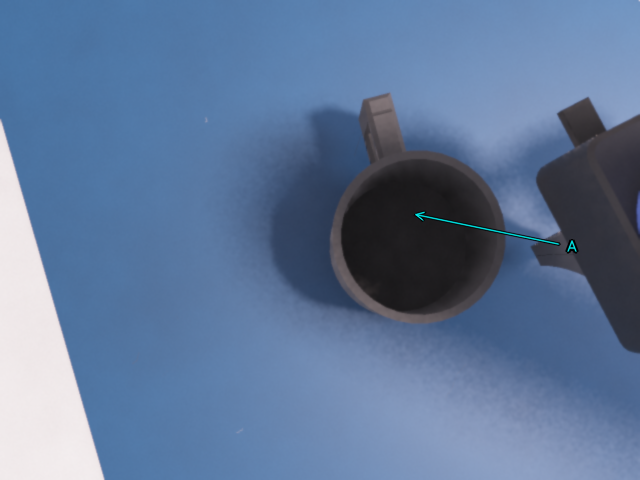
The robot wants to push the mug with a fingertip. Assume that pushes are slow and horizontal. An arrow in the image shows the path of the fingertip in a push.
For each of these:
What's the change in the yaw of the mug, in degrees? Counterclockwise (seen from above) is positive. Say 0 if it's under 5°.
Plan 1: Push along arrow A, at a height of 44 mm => 14
